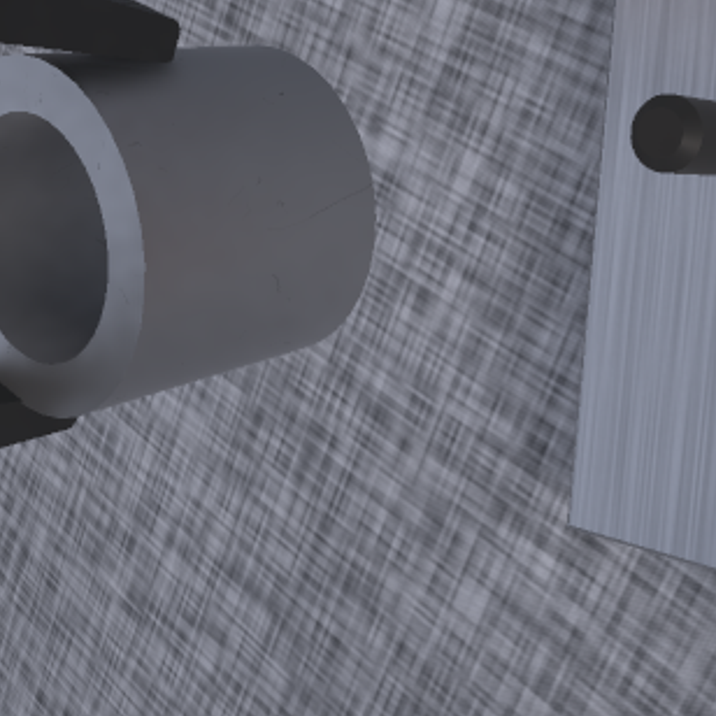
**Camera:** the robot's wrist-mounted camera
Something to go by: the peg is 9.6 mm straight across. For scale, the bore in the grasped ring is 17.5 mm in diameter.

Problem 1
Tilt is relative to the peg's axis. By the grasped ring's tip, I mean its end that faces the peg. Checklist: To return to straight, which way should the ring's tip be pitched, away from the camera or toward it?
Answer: The tip should be pitched 3° away from the camera.
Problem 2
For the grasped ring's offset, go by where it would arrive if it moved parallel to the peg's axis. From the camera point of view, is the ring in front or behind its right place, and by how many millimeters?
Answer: Behind, 4.1 mm
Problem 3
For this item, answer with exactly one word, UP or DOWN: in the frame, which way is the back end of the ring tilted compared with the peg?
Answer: DOWN
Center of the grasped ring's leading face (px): [265, 199]
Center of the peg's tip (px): [659, 132]
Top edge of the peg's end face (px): [661, 107]
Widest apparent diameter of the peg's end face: 52 px
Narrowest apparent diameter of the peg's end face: 46 px
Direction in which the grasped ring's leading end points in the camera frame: [0.63, -0.14, 0.76]
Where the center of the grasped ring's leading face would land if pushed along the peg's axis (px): [624, 201]
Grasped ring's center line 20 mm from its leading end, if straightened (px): [57, 198]
